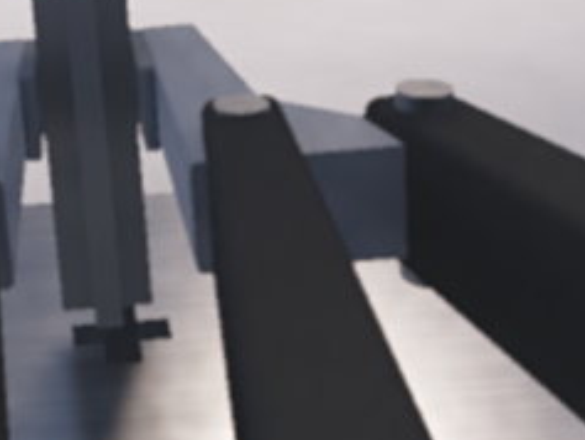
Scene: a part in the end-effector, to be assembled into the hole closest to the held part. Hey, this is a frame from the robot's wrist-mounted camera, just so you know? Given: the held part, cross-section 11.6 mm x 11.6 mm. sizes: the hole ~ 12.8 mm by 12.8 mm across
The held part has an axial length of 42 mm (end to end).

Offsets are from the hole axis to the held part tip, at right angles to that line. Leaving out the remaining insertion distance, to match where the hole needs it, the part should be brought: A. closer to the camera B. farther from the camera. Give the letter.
A

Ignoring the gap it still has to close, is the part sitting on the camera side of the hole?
No

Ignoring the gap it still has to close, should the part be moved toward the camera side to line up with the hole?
Yes

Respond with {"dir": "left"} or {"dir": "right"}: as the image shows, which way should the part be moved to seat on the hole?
{"dir": "right"}
